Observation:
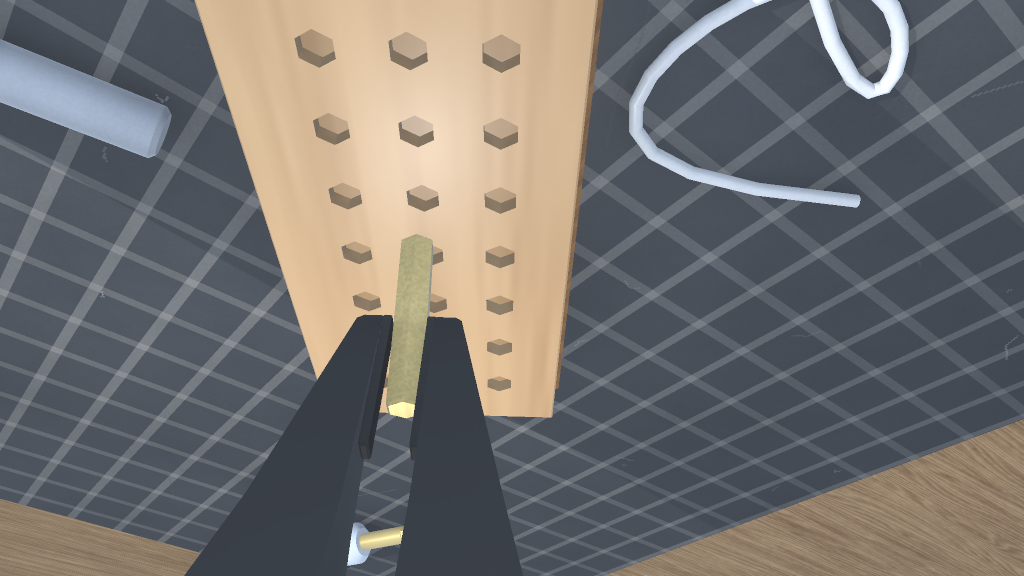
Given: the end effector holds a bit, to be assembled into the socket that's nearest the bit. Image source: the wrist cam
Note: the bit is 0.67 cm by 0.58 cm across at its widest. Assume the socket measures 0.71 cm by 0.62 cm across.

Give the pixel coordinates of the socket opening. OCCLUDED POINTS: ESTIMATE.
[422, 198]

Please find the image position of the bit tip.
[417, 243]

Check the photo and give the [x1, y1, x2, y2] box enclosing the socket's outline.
[406, 185, 439, 211]

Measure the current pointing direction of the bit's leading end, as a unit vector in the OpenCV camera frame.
[-0.01, -0.81, 0.59]

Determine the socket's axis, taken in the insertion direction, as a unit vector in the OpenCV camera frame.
[0.02, -0.76, 0.65]

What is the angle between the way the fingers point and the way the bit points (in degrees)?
10°

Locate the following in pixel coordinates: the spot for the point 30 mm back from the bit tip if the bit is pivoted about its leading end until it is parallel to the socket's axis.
[398, 373]

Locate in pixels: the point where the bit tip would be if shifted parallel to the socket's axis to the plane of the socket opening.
[422, 210]

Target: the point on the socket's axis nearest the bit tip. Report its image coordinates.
[417, 232]

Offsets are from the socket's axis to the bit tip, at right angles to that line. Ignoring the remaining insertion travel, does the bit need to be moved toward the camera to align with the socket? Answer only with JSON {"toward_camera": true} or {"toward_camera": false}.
{"toward_camera": true}

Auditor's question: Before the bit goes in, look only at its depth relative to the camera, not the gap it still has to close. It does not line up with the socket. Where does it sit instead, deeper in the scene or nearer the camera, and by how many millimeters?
Deeper in the scene, 3.1 mm

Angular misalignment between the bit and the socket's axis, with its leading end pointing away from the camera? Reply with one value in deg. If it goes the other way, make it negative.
-4

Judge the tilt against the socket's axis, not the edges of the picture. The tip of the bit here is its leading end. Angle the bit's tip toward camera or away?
away

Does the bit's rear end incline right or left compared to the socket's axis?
Right

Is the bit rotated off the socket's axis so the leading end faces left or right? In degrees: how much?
Left, 3°

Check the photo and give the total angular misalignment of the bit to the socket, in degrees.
5°
